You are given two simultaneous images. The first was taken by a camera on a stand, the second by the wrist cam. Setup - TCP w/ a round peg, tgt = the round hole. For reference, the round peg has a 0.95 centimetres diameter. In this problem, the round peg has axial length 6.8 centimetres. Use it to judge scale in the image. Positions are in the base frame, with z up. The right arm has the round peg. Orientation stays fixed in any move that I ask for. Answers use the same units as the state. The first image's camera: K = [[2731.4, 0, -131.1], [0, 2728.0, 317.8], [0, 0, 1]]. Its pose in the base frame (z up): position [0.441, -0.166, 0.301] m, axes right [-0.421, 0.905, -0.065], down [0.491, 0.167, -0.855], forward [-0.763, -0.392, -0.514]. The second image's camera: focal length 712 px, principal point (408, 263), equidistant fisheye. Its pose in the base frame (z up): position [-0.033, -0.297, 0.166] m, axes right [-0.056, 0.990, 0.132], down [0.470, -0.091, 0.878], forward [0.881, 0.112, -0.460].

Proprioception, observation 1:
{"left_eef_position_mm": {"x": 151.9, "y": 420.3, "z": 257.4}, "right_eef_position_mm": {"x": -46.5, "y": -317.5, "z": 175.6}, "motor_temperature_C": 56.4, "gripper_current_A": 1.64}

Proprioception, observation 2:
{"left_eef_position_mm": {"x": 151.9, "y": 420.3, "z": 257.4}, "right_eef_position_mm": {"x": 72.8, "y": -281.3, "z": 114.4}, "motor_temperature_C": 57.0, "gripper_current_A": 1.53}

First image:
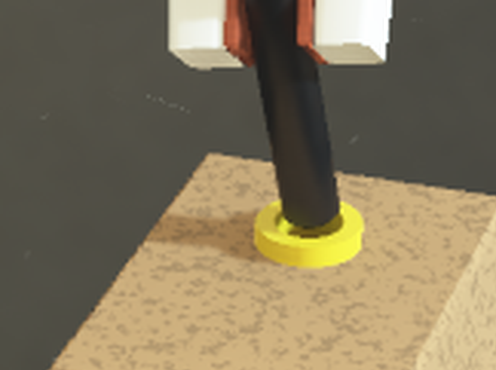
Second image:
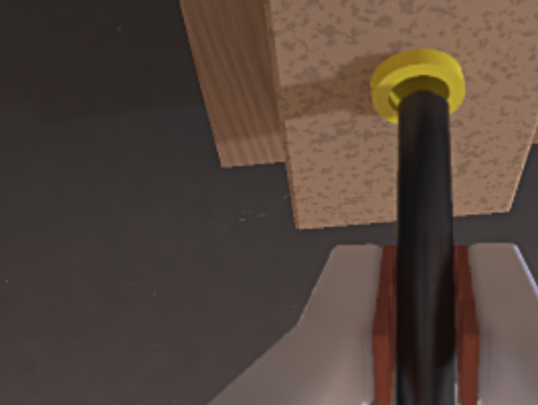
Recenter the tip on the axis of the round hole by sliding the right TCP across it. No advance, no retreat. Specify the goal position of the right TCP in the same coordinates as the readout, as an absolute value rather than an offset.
{"x": 72.7, "y": -282.0, "z": 114.4}
